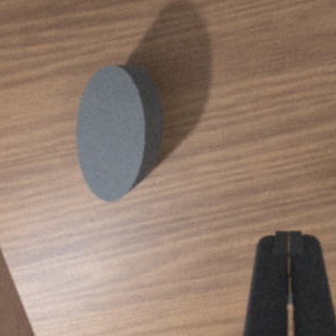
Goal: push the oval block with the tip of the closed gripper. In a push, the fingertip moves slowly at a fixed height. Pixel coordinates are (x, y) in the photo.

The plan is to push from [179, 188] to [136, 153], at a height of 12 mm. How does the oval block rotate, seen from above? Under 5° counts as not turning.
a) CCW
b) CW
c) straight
b
